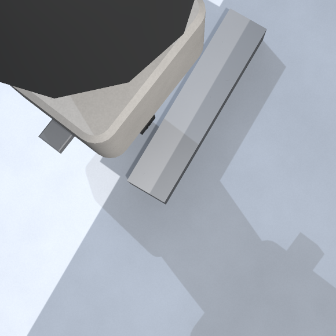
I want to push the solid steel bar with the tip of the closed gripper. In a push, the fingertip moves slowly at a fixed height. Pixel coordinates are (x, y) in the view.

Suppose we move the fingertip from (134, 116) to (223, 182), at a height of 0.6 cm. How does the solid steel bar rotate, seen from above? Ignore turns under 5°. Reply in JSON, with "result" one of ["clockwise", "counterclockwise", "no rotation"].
{"result": "counterclockwise"}
